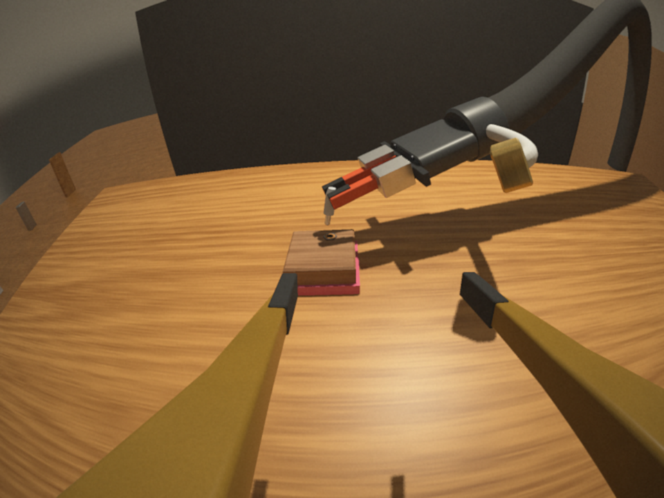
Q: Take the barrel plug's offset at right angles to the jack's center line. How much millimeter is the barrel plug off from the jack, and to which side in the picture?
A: 2 mm to the left
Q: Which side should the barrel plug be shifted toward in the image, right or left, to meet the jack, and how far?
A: Right, 2 mm
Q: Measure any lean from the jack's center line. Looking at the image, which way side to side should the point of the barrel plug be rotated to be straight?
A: Right
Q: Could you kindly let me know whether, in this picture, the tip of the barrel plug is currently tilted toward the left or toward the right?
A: The tip is tilted toward the left.
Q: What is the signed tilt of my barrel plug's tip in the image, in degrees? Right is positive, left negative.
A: -11.1°
